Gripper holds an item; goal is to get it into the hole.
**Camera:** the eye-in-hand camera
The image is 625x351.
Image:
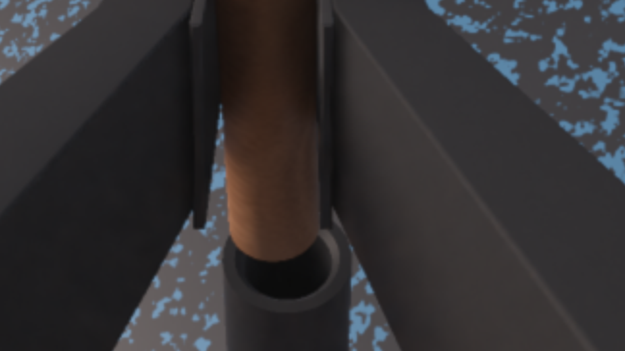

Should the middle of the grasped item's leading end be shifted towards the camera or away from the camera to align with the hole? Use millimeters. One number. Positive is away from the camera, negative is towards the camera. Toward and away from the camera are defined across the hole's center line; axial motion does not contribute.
+2

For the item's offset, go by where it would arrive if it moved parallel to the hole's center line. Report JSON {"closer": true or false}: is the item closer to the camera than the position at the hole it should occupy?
{"closer": true}

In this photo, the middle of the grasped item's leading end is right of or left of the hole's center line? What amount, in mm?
Left, 2 mm
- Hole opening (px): [287, 257]
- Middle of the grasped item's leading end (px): [274, 224]
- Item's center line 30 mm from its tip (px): [267, 41]
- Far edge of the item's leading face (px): [274, 188]
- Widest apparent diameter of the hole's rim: 90 px
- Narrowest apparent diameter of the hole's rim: 74 px
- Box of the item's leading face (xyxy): [229, 188, 319, 261]
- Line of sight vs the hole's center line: 38.1°
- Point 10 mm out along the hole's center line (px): [286, 203]
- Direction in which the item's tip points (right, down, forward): [0.02, 0.83, 0.56]
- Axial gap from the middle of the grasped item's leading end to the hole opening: 8 mm
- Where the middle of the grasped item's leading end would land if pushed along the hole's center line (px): [275, 268]
